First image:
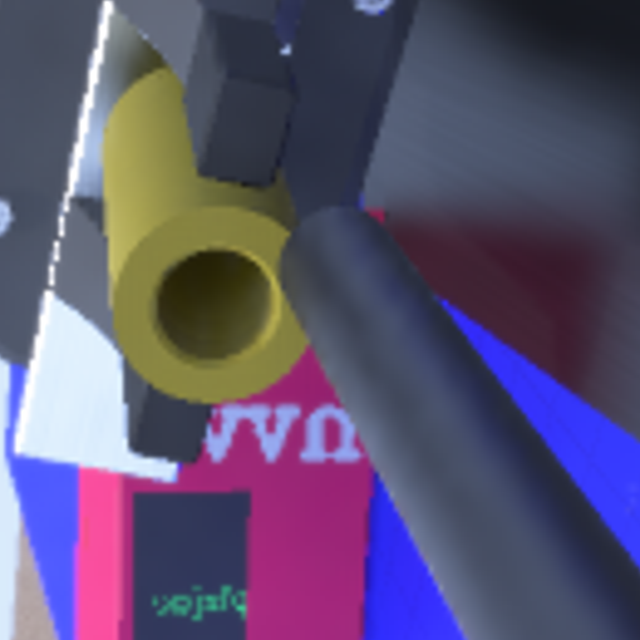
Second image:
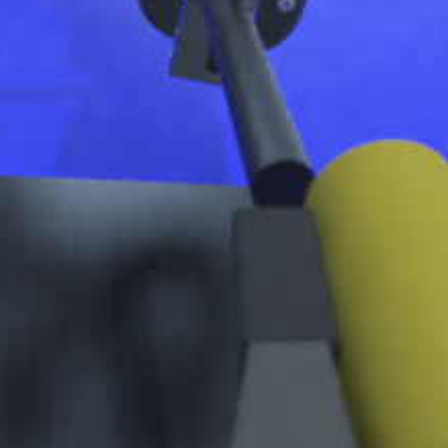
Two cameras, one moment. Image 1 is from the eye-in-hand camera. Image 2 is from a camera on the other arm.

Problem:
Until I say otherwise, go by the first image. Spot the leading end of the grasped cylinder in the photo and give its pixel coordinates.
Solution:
[336, 265]
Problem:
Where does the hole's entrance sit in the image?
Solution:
[215, 308]
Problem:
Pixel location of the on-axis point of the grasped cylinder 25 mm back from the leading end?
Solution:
[408, 379]
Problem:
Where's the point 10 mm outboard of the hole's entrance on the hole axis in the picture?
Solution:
[224, 355]
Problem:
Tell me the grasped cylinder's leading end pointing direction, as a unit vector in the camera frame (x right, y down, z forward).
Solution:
[-0.09, -0.54, 0.84]
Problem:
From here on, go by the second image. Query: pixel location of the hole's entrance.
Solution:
[379, 202]
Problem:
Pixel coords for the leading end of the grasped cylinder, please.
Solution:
[283, 188]
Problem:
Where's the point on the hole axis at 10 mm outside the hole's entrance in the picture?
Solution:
[364, 157]
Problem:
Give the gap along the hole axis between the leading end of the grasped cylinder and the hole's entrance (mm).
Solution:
12
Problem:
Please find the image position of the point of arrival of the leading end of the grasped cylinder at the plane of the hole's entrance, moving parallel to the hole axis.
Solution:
[292, 243]
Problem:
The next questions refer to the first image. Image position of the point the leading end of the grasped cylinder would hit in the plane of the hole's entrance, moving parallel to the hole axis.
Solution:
[318, 213]
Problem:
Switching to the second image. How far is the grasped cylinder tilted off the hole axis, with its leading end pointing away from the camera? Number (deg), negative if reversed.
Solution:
-1
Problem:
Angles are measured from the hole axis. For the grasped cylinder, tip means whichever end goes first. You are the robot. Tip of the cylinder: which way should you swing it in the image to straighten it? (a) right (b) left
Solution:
b
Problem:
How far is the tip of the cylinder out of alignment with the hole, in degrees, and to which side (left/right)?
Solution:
5 degrees, right
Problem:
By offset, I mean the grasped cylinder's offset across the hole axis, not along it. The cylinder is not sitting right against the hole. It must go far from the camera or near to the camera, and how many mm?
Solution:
Near to the camera, by 3 mm.
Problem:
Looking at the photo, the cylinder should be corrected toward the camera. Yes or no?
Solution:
Yes
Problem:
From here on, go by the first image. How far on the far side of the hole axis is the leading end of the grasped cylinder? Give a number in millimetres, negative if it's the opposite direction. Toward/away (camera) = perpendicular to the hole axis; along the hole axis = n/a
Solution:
-6
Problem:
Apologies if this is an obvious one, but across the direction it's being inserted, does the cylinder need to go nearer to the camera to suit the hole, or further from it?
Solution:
further
